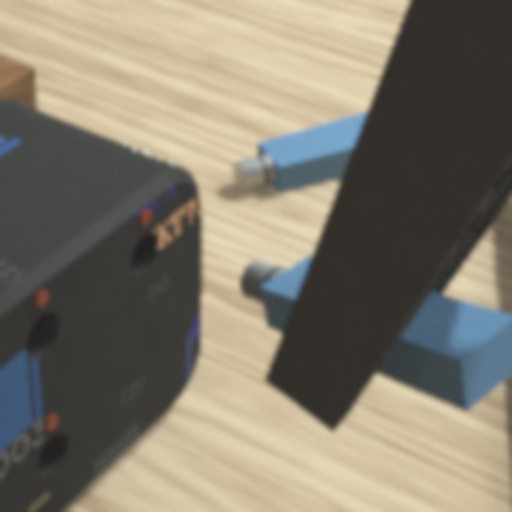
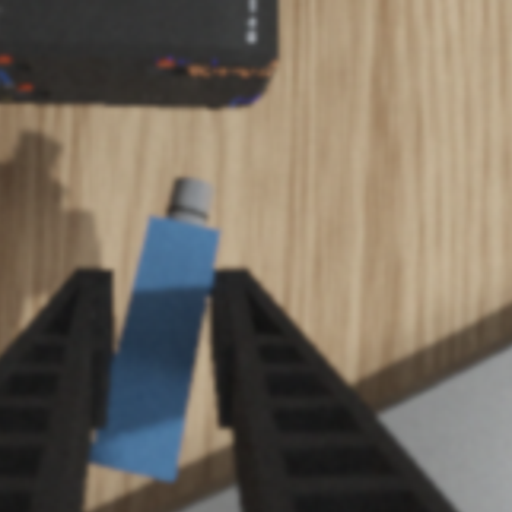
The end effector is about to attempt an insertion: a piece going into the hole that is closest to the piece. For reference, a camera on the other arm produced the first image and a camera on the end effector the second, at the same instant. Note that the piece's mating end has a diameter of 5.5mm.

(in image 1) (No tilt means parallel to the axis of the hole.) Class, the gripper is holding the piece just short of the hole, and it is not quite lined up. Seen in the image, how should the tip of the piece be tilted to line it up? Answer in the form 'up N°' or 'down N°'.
up 3°

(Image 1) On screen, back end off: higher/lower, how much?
Higher, 3°

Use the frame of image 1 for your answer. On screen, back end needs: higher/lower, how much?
Lower, 3°

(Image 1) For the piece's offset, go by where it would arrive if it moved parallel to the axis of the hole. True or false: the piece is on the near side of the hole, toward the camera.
False

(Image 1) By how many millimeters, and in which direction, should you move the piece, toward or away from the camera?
3 mm toward the camera

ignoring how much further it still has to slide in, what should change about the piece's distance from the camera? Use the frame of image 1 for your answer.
make it closer

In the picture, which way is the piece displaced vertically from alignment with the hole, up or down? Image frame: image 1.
Up

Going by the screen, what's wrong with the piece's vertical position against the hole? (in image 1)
It's high

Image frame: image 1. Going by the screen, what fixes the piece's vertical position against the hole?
Bring it lower

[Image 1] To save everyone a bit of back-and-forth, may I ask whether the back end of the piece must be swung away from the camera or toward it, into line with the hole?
Away
